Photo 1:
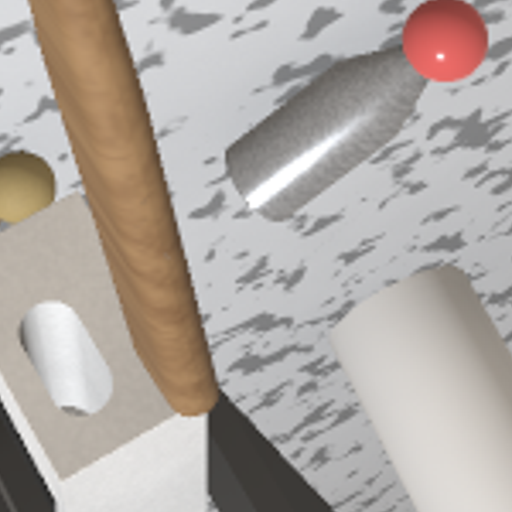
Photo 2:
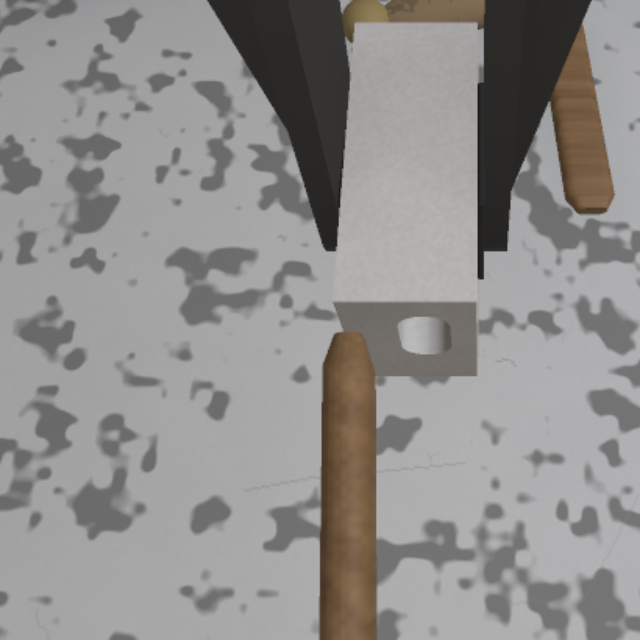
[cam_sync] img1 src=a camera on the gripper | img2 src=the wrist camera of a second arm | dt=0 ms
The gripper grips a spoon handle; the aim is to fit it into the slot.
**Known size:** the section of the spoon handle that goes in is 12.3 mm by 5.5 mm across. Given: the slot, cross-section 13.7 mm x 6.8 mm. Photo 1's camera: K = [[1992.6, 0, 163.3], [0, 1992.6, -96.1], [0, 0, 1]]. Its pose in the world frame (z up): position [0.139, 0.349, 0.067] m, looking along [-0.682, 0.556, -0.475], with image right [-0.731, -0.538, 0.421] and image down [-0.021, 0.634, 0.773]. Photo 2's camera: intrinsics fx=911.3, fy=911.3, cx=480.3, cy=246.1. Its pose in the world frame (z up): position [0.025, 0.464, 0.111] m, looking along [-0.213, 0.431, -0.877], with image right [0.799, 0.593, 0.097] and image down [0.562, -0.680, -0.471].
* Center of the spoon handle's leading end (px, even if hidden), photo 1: (181, 384)

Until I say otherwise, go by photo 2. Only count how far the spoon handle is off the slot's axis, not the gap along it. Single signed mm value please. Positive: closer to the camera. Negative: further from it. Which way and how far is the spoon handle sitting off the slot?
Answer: 9.2

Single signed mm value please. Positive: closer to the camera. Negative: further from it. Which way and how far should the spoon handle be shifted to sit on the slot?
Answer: -9.2
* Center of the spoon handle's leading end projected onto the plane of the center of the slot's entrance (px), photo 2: (352, 306)
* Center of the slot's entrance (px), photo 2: (425, 336)
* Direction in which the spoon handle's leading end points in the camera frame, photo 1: [0.14, 0.64, 0.75]

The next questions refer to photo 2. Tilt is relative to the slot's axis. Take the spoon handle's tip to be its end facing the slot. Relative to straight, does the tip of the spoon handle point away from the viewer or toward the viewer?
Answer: toward

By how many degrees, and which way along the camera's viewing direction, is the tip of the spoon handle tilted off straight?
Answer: 10° toward the camera
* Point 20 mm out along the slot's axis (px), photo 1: (54, 287)
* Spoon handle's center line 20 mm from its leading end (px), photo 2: (349, 509)

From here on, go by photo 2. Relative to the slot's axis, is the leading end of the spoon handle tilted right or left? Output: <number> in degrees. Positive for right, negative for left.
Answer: -3

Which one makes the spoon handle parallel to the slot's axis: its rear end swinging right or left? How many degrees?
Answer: 3 degrees left
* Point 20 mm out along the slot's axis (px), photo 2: (420, 488)
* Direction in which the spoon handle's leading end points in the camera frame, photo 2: [-0.04, -0.96, 0.28]
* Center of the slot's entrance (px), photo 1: (65, 357)
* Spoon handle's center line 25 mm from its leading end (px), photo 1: (146, 262)
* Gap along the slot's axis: 4.1 mm
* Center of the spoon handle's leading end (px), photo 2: (350, 337)
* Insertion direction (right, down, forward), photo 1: [0.02, 0.54, 0.84]
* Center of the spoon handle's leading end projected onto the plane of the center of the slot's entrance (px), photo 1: (181, 397)

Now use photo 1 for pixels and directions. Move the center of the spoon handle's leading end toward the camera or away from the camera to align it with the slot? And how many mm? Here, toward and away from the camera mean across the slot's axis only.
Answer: 5.7 mm away

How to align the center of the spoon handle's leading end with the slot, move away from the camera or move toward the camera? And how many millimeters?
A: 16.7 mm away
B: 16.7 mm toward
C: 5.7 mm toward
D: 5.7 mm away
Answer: D
